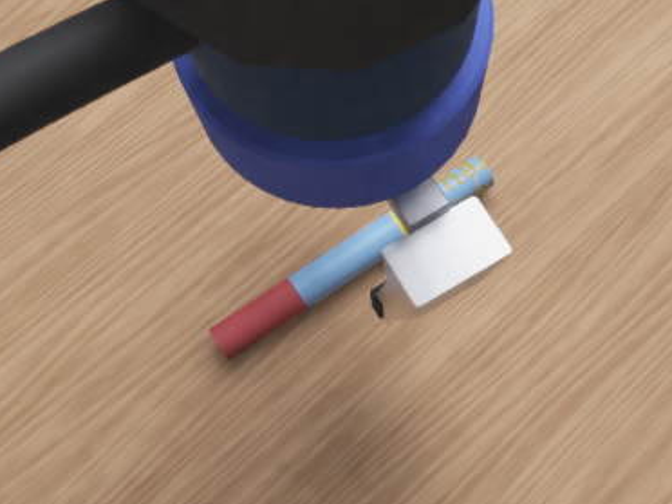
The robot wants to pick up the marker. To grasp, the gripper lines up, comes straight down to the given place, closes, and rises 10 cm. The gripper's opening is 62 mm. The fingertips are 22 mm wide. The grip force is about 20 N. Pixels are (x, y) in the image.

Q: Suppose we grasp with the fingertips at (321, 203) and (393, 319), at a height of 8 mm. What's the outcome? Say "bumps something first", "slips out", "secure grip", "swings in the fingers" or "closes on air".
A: secure grip
